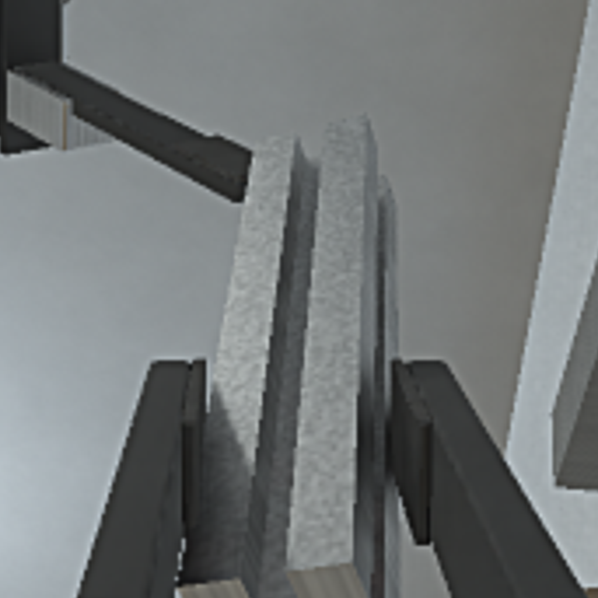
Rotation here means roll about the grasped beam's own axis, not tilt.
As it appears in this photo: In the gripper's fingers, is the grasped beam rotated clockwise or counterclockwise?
Counterclockwise
